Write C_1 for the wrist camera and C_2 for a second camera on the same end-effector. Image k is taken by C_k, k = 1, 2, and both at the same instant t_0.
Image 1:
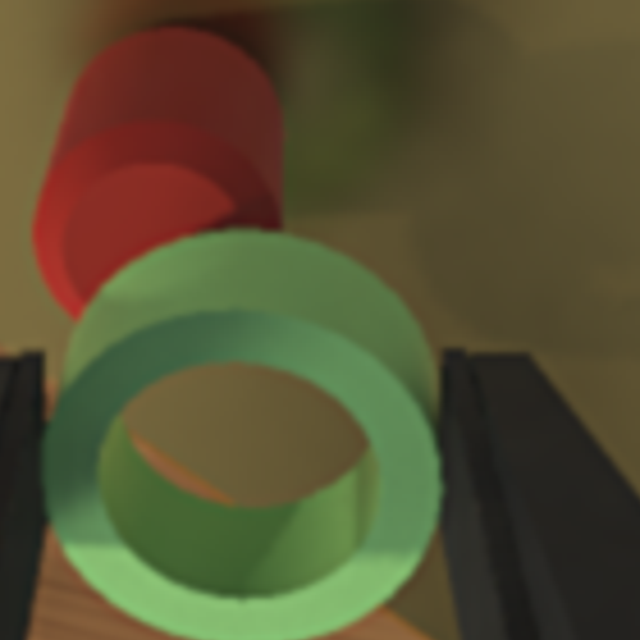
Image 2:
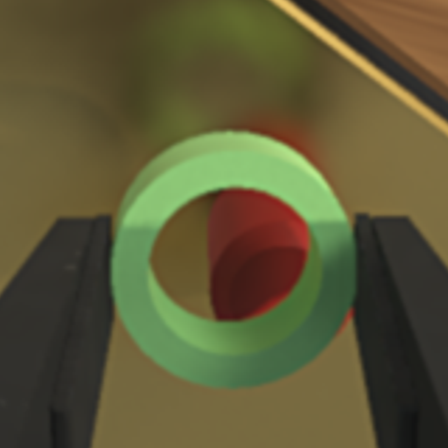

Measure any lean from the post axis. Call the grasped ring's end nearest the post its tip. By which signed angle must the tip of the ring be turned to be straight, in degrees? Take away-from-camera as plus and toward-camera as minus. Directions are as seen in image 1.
+5°
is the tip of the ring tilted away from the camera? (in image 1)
no
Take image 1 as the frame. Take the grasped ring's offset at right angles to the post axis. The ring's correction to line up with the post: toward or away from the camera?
Toward
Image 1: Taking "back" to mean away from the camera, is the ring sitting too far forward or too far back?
too far back
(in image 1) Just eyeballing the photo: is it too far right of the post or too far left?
It's too far right.
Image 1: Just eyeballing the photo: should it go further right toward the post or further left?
It should go further left.
